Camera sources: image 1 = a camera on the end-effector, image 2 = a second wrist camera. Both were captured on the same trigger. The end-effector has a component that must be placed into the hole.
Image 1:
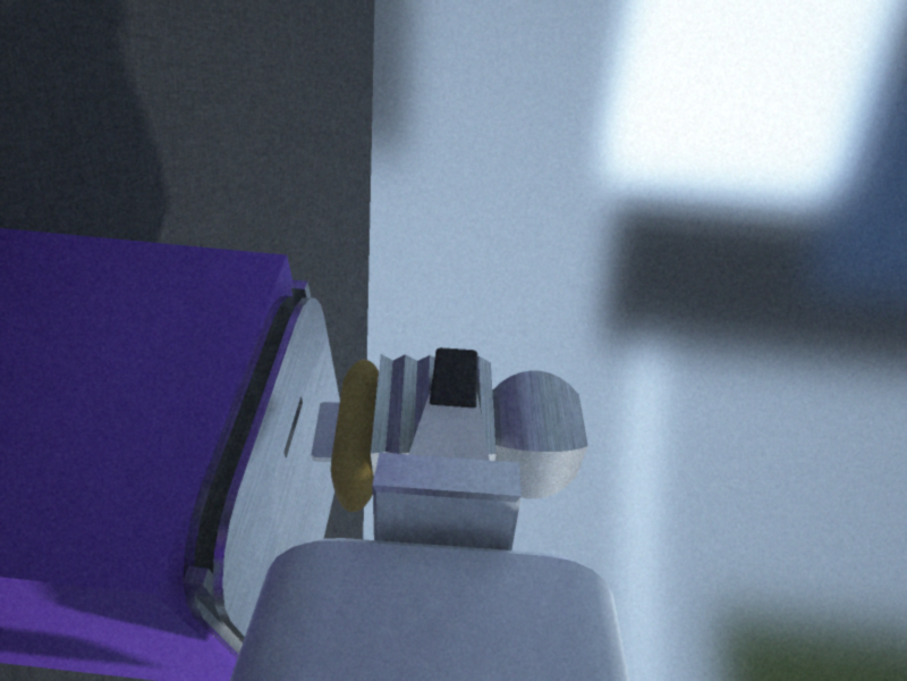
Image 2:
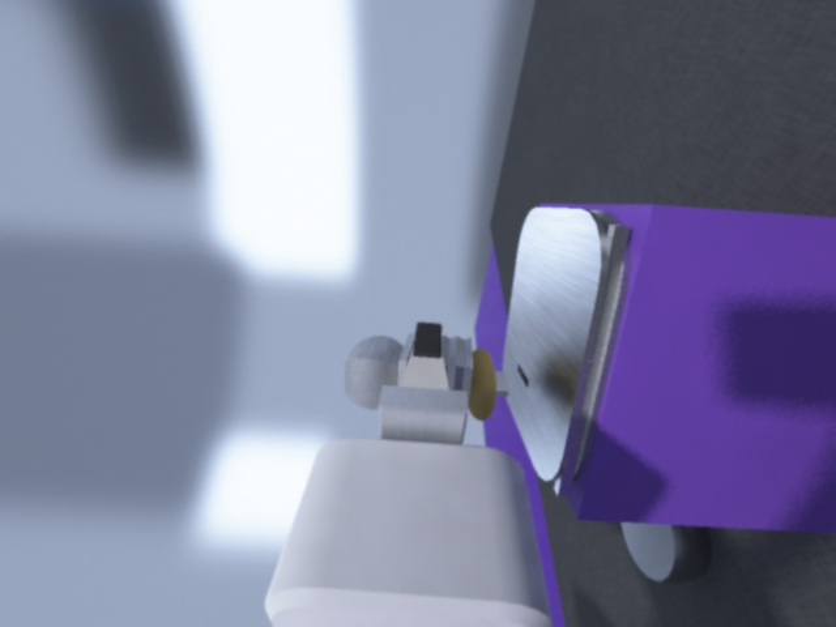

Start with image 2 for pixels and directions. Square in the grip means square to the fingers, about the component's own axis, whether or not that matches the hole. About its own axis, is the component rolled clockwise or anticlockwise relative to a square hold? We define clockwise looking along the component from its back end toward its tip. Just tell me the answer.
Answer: anticlockwise
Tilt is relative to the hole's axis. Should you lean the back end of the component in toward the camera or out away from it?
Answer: toward
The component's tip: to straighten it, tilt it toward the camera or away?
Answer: Away, by 5°.
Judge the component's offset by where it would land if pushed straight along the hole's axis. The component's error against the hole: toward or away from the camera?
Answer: Toward
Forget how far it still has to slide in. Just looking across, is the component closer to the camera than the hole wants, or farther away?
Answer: closer
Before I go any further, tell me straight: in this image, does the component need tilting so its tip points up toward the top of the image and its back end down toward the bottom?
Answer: Yes
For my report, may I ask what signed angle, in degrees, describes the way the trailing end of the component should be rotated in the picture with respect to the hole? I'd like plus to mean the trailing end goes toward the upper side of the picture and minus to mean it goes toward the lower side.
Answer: -2°
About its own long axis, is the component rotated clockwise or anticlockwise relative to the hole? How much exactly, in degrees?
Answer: clockwise, 2 degrees
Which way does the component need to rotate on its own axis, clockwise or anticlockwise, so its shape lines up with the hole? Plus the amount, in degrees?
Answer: anticlockwise, 2 degrees
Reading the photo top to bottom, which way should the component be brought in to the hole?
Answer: Toward the top
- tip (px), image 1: (316, 430)
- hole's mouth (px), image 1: (293, 426)
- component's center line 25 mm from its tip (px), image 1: (415, 432)
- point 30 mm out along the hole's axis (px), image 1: (408, 438)
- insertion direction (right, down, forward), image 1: [-1.00, -0.10, 0.03]
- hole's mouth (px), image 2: (522, 375)
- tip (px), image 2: (506, 383)
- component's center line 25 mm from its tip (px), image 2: (446, 377)
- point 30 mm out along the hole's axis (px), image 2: (451, 371)
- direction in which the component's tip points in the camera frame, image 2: [0.99, 0.09, -0.07]
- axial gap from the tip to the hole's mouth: 7.0 mm
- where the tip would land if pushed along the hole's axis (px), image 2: (523, 384)
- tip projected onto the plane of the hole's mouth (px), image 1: (289, 428)
